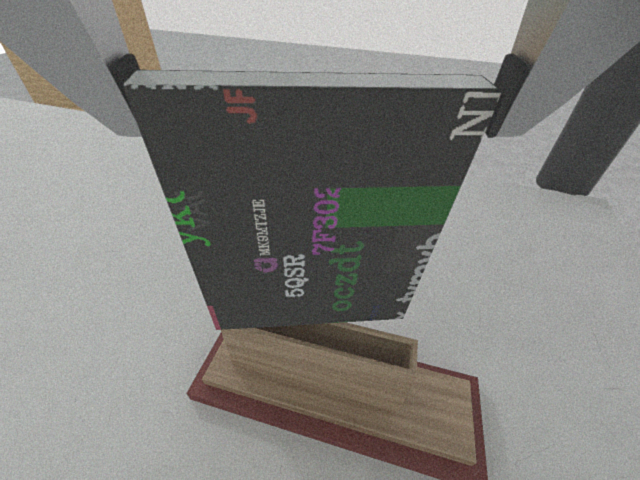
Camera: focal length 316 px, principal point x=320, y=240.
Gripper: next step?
Swing the gripped notebook's top 3° away from the camera, pivoting on its leading end. Turn it 21° clockwise, as seen from its top. Move the gripped notebook 0.27 cm right and 0.50 cm towards the camera. Then push it straight in.
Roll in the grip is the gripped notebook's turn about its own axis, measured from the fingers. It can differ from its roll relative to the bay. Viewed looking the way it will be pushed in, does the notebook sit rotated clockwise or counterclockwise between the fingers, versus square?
counterclockwise
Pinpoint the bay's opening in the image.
x=317, y=331
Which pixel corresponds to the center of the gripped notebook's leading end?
x=311, y=314
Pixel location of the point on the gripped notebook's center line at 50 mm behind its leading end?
x=314, y=235
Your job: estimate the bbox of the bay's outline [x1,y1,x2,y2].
[227, 300, 411, 368]
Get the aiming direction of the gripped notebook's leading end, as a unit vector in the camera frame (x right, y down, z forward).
[-0.04, 0.70, 0.71]
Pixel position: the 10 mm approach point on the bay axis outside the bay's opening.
x=317, y=318
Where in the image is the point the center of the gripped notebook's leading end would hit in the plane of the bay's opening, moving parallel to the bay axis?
x=311, y=321
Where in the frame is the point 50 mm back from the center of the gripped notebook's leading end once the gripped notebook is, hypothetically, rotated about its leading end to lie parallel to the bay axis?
x=312, y=230
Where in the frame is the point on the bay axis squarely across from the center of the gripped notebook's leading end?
x=317, y=324
